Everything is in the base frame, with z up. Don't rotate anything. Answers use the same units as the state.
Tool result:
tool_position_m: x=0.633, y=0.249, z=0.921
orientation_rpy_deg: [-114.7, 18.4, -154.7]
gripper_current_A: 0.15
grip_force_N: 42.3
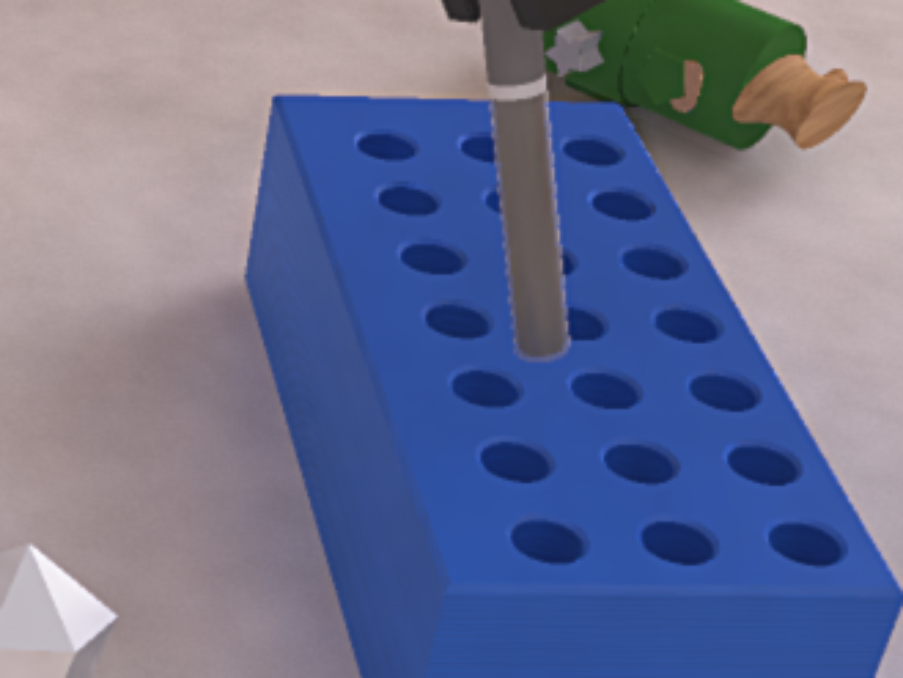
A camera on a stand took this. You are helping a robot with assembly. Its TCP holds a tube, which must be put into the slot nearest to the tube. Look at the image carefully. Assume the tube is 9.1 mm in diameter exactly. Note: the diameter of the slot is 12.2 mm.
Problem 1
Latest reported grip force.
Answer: 42.3 N
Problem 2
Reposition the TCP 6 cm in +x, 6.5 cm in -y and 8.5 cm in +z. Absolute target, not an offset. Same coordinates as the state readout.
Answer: x=0.693, y=0.184, z=1.006
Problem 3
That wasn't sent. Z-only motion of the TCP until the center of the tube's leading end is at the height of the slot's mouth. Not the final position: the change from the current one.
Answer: x=0.000, y=0.000, z=-0.021
